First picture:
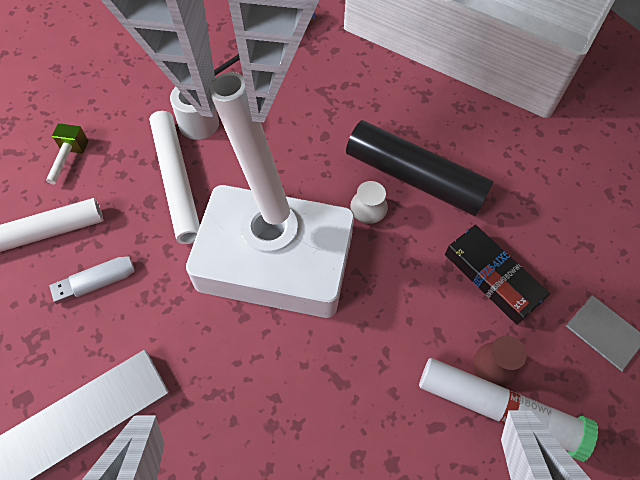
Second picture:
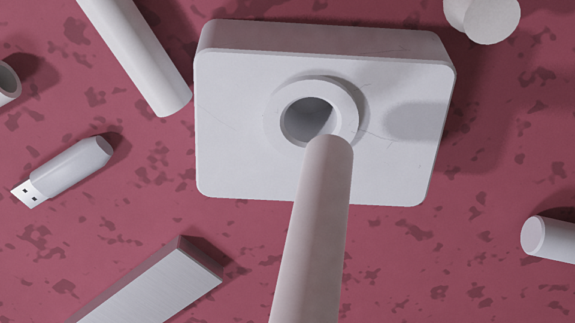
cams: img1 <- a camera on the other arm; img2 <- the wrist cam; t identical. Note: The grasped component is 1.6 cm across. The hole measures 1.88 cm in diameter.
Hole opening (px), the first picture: (269, 225)
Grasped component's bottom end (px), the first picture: (276, 212)
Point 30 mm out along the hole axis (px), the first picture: (265, 198)
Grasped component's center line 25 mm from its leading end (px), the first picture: (266, 187)
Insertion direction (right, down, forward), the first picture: [-0.02, 0.48, 0.88]
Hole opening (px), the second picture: (310, 122)
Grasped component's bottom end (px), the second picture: (329, 154)
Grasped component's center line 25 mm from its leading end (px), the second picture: (321, 202)
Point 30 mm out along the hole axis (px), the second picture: (314, 173)
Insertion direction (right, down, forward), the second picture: [0.00, -0.58, 0.82]
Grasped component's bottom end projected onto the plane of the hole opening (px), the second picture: (325, 125)
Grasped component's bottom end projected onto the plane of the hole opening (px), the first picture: (277, 227)
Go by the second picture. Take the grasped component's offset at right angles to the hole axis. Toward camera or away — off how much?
1.7 mm away from the camera.
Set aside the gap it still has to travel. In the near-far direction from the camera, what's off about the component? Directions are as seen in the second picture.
It's too far from the camera.
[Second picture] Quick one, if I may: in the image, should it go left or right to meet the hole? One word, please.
left
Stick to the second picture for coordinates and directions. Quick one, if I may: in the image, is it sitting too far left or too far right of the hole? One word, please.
right
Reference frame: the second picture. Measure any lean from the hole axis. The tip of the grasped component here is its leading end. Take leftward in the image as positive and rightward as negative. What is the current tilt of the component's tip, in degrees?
-9°
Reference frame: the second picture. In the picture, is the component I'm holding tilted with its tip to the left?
No
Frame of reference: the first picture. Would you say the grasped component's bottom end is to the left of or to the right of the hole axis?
Right
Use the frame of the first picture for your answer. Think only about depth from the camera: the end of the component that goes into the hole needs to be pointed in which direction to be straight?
Away from the camera
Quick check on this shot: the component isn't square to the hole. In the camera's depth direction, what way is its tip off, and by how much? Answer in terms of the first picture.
Toward the camera, 2°
